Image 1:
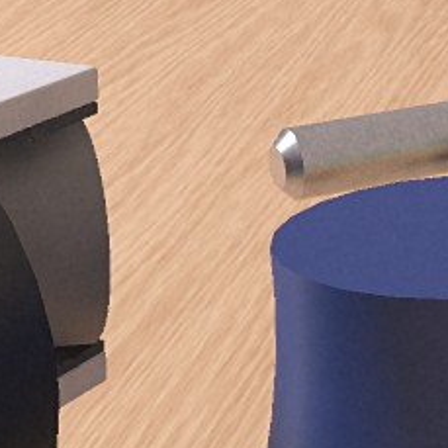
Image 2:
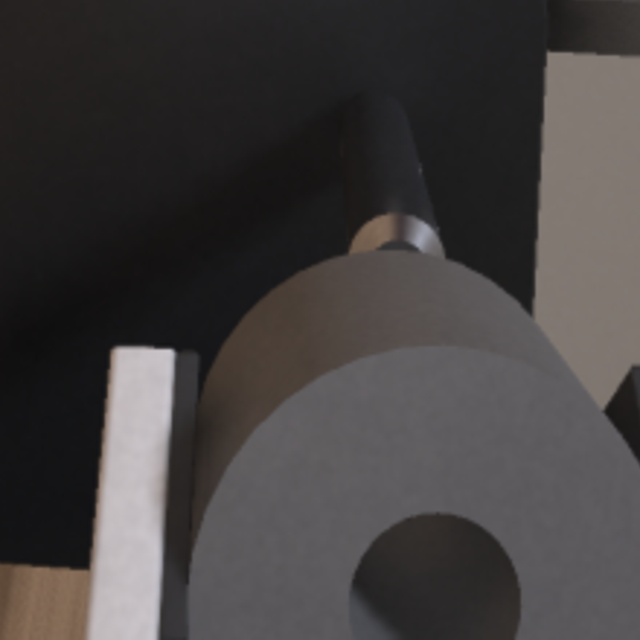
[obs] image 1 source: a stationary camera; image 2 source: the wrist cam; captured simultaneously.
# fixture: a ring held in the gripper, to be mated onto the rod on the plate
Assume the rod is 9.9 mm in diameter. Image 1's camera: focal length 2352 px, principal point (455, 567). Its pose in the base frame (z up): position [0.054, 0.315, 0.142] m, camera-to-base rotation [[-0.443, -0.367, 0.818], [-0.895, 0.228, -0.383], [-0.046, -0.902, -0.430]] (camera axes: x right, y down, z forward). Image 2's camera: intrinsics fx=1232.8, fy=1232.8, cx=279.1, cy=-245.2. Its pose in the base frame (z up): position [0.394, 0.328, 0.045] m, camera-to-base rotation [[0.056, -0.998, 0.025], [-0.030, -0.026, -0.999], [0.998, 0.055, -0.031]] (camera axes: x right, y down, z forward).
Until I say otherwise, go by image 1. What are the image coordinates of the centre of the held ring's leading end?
(83, 227)
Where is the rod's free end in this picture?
(277, 167)
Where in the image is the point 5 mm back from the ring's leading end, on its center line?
(45, 230)
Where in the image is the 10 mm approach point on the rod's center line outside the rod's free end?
(208, 179)
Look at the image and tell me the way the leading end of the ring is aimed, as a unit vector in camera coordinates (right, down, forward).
[0.93, -0.12, 0.35]
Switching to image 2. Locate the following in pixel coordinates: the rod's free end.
(398, 269)
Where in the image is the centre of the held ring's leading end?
(387, 450)
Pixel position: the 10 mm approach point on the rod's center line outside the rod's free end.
(405, 311)
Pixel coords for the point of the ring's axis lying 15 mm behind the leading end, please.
(419, 555)
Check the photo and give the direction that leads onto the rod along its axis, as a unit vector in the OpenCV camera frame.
[0.03, 0.03, 1.00]
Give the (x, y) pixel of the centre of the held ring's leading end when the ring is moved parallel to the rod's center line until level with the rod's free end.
(370, 297)
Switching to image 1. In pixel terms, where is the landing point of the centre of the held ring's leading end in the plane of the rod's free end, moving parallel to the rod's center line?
(286, 190)
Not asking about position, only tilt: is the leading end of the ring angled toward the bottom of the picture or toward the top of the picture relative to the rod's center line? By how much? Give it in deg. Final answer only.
6° down
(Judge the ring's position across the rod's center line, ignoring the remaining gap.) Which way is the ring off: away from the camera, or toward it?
toward
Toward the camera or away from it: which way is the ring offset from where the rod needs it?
Toward
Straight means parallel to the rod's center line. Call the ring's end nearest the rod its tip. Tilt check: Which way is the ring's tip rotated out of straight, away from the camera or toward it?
The tip is rotated 3° toward the camera.
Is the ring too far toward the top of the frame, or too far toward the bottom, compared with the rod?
Too far toward the bottom
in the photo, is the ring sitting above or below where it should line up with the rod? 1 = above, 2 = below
2
